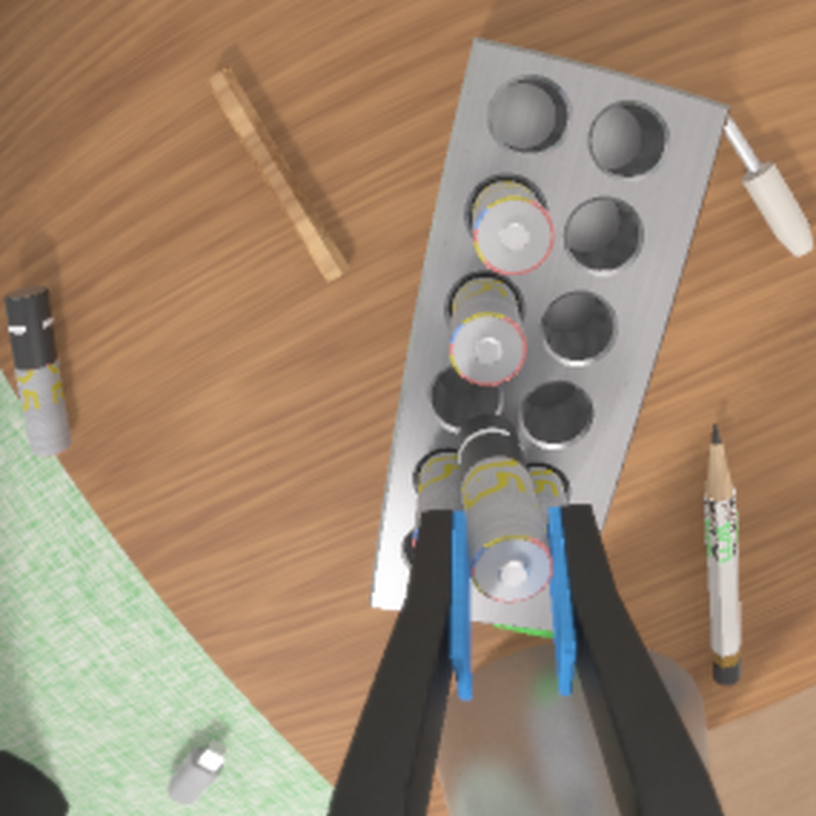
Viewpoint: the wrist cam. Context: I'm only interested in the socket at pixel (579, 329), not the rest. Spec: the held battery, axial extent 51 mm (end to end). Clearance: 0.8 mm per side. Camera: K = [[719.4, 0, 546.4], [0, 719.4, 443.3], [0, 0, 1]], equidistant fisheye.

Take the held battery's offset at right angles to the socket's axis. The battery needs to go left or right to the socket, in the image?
Right
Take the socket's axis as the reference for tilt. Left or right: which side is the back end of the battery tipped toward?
Right
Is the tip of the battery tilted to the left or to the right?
The tip is tilted to the left.
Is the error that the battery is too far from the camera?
Yes
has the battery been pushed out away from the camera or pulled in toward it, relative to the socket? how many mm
pushed out away from the camera, 20 mm
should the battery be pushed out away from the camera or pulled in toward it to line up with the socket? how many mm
pulled in toward the camera, 20 mm
